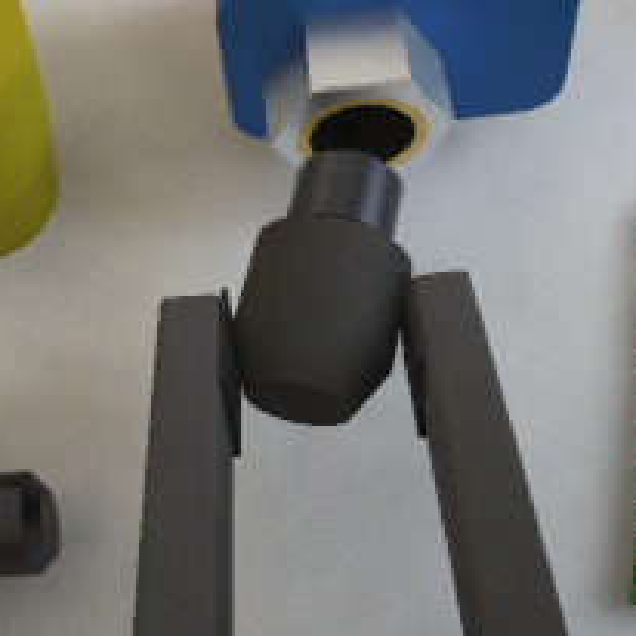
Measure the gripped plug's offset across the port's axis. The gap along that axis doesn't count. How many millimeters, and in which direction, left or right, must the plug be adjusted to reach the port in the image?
1.7 mm, right

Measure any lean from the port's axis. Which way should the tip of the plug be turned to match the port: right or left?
Left

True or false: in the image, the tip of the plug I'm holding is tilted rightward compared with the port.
True

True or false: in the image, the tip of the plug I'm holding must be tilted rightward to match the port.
False
